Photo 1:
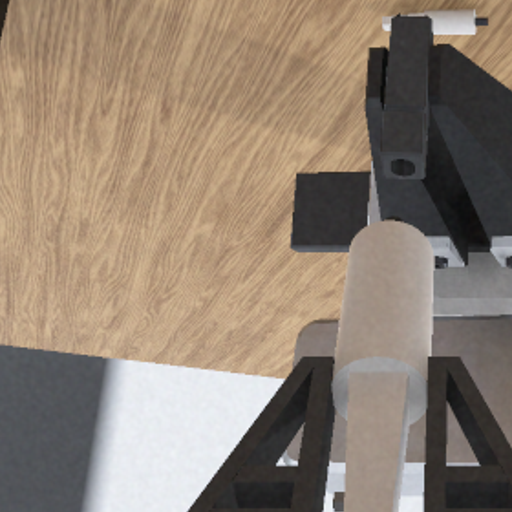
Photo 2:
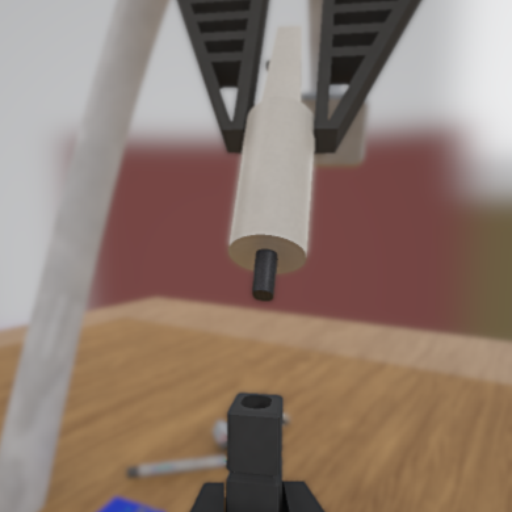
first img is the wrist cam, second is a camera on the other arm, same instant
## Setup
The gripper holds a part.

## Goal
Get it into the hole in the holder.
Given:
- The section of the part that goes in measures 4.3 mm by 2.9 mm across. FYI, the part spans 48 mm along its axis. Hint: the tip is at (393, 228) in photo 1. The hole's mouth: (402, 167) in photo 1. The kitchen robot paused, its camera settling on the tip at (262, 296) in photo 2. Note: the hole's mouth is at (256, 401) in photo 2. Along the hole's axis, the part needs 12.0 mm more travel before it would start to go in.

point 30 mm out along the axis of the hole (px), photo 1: (386, 375)
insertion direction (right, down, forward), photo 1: [0.05, -0.92, 0.40]
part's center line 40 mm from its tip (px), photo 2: (286, 71)
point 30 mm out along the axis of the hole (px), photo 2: (258, 144)
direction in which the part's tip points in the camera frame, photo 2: [-0.13, 0.91, -0.39]
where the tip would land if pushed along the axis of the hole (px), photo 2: (261, 387)
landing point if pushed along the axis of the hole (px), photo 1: (400, 147)

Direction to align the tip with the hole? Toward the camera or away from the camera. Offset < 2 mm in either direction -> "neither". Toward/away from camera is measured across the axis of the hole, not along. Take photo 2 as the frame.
toward

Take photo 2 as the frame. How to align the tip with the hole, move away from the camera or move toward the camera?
toward

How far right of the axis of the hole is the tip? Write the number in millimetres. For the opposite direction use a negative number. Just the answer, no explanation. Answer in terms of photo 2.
0.7

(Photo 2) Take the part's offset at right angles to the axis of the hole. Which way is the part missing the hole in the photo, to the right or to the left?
It's missing it to the right.

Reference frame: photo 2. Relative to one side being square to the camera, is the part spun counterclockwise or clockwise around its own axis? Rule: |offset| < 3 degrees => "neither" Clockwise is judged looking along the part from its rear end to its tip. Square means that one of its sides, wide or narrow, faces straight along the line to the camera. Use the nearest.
clockwise

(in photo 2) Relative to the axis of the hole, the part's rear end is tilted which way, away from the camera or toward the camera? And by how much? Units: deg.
away, 26 degrees

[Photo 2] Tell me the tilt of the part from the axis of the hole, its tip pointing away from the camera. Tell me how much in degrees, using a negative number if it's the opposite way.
-26

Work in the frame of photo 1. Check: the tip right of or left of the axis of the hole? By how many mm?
left, 0.5 mm

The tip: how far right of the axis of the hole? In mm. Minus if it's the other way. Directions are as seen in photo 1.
-0.5
